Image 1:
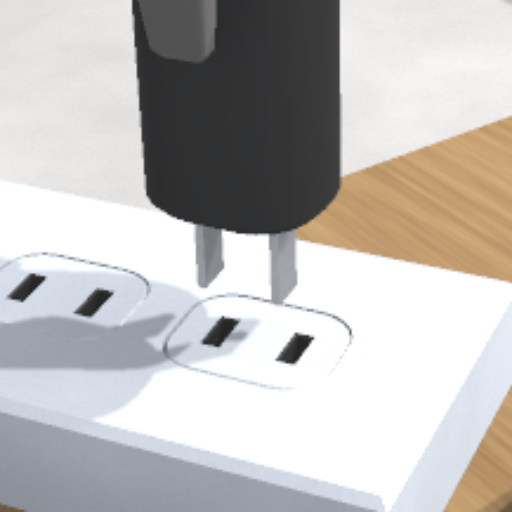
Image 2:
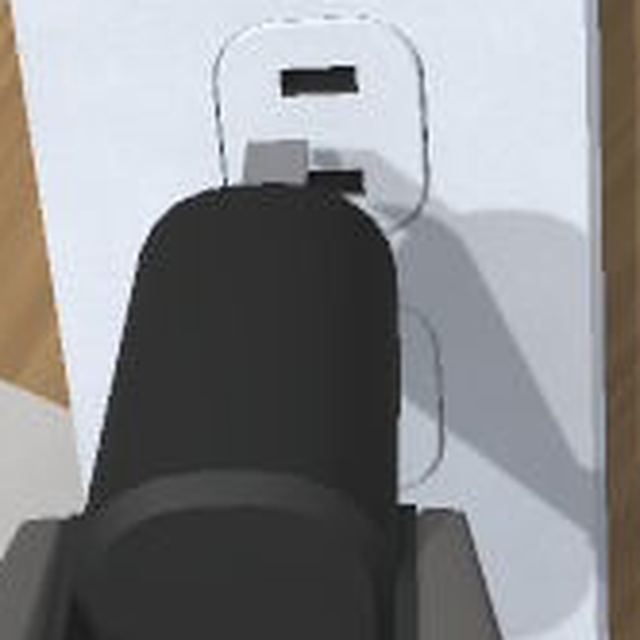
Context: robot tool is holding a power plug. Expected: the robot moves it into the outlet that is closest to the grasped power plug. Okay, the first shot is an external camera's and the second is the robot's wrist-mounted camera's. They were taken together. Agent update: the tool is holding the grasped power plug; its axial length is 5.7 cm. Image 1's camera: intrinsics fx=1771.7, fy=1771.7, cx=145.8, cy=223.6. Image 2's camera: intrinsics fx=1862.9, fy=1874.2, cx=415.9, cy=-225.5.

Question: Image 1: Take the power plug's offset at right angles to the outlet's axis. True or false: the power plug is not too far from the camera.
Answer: False

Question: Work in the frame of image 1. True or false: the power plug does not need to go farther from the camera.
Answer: True

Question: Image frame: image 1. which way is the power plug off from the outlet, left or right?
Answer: left

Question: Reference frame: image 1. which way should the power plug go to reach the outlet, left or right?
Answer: right
